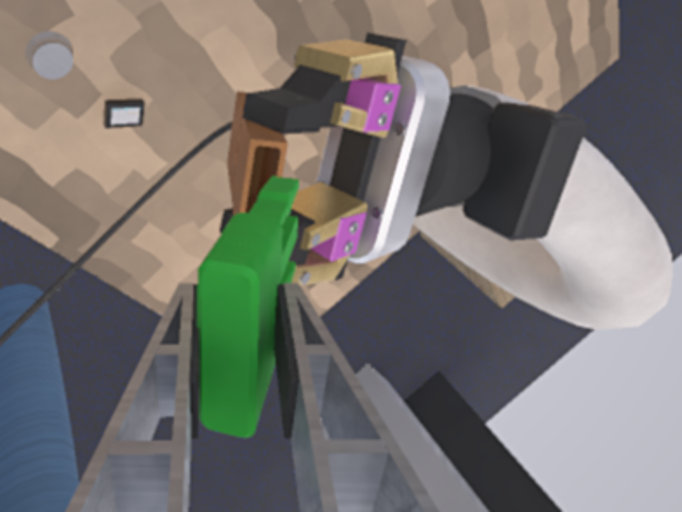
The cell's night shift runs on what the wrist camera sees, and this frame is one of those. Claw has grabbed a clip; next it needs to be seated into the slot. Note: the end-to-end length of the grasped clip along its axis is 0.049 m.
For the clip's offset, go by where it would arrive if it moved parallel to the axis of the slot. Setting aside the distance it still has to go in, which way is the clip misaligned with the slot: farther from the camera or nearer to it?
Nearer
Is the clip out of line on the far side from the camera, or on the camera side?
On the camera side, 3.6 mm.
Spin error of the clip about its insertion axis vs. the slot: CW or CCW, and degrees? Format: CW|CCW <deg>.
CCW 7
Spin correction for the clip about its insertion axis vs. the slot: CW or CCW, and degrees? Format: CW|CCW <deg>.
CW 7
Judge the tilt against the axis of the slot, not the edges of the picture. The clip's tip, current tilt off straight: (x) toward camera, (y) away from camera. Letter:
y
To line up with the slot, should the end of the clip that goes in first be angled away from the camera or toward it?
toward
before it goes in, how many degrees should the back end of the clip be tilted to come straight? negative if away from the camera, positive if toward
-8°
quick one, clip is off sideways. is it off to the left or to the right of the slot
to the right
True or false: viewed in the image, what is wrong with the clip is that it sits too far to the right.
True
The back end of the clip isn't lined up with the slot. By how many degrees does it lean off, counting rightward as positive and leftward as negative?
-18°
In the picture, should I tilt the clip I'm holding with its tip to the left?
Yes
